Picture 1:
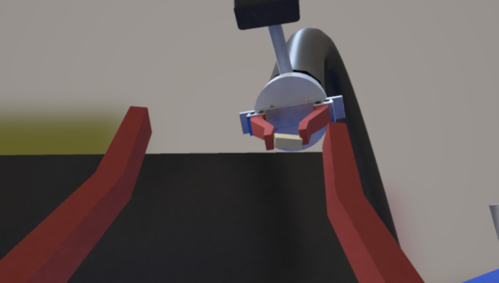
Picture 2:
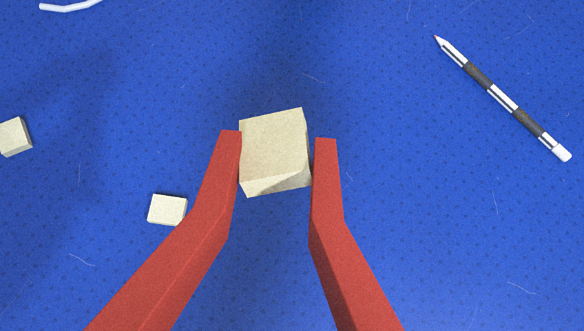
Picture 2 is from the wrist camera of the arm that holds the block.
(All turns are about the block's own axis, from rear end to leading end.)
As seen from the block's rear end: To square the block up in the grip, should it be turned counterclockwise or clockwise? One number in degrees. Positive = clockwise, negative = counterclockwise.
+15
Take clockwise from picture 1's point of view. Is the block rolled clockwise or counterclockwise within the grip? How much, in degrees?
15° clockwise
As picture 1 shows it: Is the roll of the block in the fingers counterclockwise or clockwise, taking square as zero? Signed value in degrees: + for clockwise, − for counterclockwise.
+15
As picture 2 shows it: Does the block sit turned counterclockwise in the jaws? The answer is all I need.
Yes
